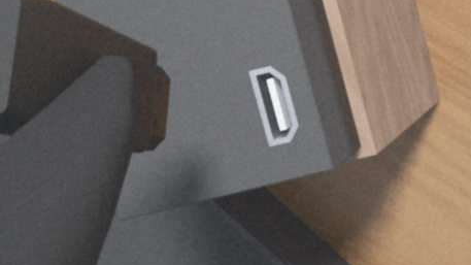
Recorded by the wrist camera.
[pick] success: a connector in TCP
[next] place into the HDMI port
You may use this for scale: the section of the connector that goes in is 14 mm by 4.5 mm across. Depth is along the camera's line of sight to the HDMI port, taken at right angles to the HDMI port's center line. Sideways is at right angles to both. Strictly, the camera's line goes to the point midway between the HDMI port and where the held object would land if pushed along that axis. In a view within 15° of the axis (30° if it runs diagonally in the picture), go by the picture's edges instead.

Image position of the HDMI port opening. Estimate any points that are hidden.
(275, 105)
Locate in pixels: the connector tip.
(155, 108)
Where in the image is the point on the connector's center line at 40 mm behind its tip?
(5, 60)
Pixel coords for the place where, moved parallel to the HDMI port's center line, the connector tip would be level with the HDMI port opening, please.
(237, 80)
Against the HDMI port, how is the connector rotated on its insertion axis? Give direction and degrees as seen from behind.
Clockwise 14°
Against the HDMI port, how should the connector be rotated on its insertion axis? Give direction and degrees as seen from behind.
Anticlockwise 14°
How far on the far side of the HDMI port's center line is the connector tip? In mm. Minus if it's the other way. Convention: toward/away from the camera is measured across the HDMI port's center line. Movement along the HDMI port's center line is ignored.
+5.4
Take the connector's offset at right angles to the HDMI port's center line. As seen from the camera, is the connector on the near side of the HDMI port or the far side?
far
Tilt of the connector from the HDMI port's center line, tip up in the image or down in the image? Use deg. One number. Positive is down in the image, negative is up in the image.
+16
